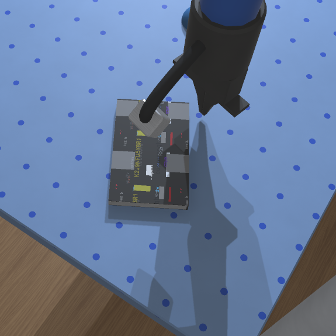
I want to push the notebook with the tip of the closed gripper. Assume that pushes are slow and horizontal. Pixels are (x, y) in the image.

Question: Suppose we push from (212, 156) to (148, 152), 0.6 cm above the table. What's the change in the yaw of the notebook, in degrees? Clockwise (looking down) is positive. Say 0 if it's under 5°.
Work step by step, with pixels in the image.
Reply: In the image, it goes mostly left.
The center of mass is at (150, 151).
The push's line passes through the center of mass.
Pushing left, through the center of mass, slides it with almost no turn.
Answer: 0
